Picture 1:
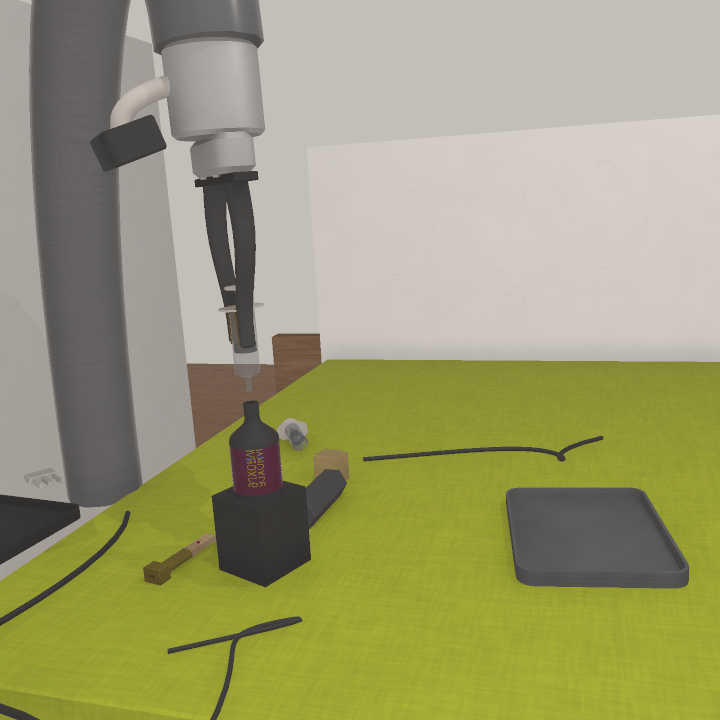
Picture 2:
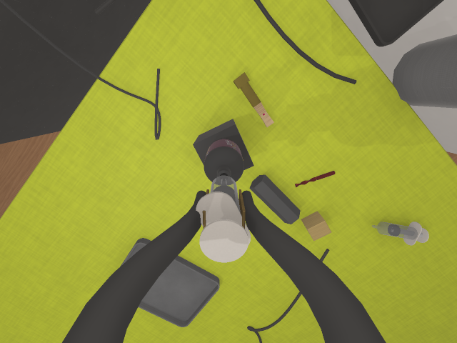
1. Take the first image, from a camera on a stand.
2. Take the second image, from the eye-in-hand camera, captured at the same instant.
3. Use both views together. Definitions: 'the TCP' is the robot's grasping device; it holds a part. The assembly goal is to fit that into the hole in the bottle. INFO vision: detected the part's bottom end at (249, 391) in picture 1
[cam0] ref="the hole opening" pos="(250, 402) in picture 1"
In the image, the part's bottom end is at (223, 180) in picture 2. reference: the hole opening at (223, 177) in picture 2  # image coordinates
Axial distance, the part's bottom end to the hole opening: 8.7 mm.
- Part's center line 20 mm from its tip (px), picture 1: (247, 366)
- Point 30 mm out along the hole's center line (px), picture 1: (247, 364)
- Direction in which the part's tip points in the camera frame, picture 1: [0.06, 0.98, 0.21]
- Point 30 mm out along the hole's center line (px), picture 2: (223, 191)
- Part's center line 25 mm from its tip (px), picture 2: (223, 193)
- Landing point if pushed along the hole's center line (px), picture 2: (223, 176)
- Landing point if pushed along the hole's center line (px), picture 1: (250, 402)
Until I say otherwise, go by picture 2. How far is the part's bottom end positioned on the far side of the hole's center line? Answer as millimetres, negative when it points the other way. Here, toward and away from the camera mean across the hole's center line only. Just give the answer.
-0.3
